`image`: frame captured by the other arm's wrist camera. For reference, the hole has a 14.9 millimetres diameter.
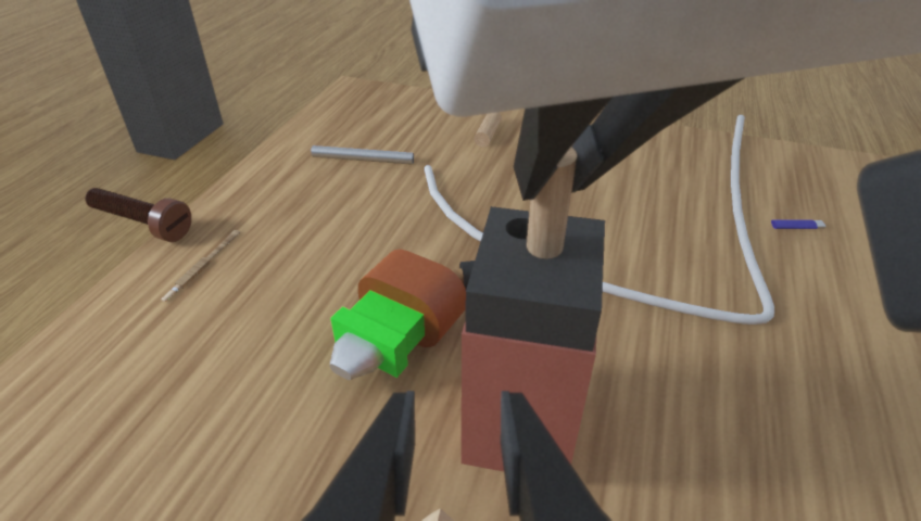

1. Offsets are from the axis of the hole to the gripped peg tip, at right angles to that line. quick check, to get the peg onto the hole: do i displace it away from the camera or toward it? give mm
away from the camera, 11.3 mm

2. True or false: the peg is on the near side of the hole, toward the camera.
True

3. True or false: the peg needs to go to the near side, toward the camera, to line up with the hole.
False

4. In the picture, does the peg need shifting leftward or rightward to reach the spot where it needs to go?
It needs shifting leftward.

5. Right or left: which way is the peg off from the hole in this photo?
It's off to the right.

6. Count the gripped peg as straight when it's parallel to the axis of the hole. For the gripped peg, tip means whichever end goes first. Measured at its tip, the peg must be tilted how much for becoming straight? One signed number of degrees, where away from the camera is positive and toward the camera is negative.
-5.4°
